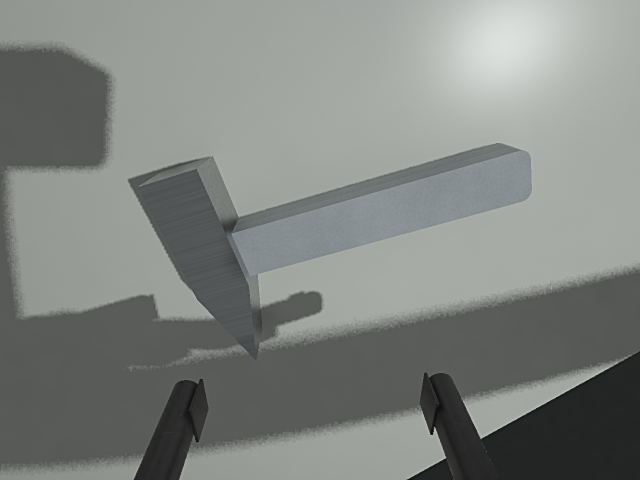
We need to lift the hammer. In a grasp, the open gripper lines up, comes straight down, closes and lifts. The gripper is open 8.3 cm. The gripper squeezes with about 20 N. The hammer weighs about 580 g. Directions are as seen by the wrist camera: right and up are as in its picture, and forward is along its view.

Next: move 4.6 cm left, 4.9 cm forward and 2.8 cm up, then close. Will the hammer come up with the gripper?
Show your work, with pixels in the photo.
Open fingertips: [148, 299] and [307, 295]
Their height above the table: 2.5 cm
Way in: clear.
The fingers overlap it by 0.4 cm from their tips.
Width at the pads: 2.8 cm
Once gripped, the pads press on it about 10° from head-on.
Weight: about 580 g
Center of mass: [228, 247], 2.4 cm horizontally from the middle of where it's gripped
The pads can hold that.
Answer: Yes
